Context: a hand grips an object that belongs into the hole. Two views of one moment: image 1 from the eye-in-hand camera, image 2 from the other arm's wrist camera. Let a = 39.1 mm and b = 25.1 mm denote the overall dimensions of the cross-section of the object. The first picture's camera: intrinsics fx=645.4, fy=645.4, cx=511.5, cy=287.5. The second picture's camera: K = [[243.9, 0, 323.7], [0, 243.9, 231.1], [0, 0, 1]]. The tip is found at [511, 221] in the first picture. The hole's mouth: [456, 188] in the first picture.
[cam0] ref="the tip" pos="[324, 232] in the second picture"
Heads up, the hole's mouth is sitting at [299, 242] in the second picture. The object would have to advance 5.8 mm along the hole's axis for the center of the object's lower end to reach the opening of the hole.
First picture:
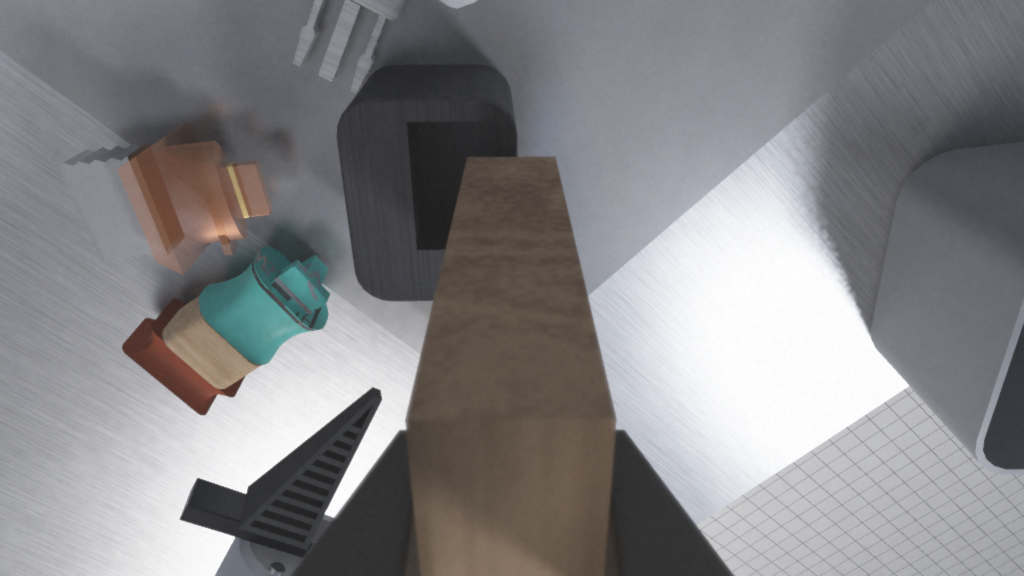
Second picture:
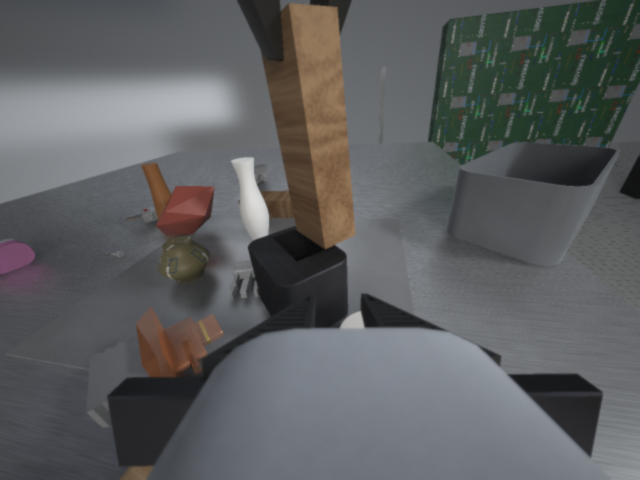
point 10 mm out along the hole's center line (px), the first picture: [454, 201]
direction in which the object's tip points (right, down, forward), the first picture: [0.00, -0.44, 0.90]
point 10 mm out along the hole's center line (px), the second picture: [298, 230]
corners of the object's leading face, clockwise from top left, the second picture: [296, 230], [324, 219], [355, 235], [325, 249]
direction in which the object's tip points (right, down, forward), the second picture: [0.13, 0.88, 0.45]
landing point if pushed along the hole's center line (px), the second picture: [325, 239]
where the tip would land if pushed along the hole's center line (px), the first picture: [511, 214]
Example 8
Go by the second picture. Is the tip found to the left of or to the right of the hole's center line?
right
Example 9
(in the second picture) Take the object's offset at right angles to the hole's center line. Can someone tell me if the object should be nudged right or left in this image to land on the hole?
It should be nudged left.
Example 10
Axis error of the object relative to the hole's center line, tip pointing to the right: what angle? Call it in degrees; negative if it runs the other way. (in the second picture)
3
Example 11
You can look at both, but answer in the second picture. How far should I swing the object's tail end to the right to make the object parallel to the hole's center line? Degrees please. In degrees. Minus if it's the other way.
3
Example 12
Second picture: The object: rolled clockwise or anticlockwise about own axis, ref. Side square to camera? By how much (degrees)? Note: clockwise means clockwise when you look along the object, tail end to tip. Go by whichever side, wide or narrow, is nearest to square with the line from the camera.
anticlockwise, 30°
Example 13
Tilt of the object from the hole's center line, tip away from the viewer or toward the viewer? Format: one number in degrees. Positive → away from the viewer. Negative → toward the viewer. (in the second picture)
-2
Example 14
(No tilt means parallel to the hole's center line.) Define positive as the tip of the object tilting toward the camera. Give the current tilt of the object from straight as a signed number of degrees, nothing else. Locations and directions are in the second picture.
2
